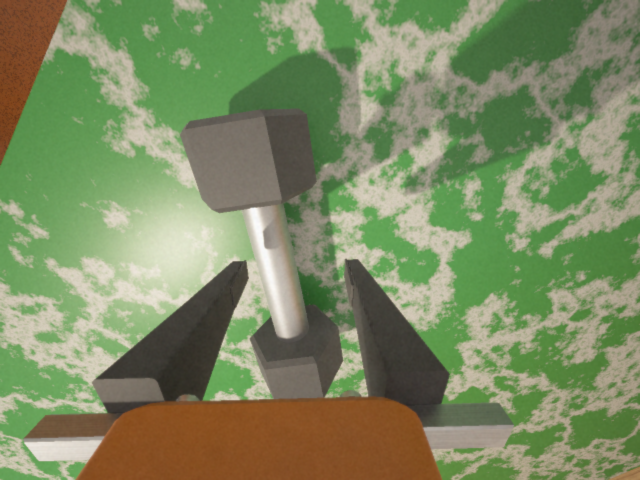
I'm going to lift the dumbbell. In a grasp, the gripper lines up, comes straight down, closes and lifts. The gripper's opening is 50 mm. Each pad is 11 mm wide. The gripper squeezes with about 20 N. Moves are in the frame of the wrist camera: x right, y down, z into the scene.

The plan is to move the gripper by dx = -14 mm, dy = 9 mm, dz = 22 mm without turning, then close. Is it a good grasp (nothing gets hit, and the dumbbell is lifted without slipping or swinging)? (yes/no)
no
